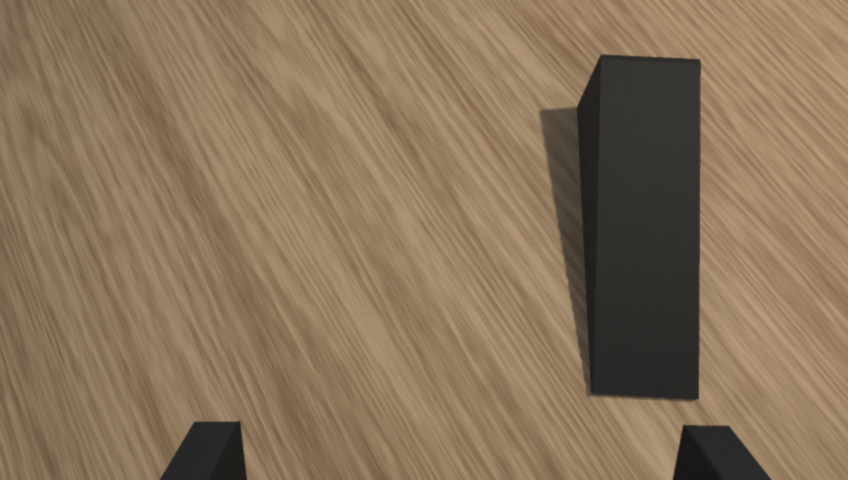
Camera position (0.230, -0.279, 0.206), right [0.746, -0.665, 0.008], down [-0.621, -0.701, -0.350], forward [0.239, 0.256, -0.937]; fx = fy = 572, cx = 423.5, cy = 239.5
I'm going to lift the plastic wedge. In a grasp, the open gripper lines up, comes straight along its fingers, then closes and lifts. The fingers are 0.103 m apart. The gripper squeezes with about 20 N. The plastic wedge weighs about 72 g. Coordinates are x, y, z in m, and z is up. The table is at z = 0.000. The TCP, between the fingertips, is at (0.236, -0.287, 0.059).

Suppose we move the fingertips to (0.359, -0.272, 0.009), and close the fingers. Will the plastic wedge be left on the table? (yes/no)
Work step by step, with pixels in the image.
Open fingertips: (524, 196) and (795, 198)
Their height above the table: 0.009 m
Way in: clear.
The fingers overlap it by 0.020 m from their tips.
Width at the pads: 0.037 m
Once gripped, the pads press on it head-on.
Weight: about 72 g
Center of mass: (637, 187)
The pads can hold that.
Answer: no

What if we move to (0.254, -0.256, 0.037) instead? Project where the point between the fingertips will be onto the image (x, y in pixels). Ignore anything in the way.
(427, 333)

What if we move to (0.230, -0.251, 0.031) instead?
(357, 378)

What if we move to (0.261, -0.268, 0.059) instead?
(479, 333)
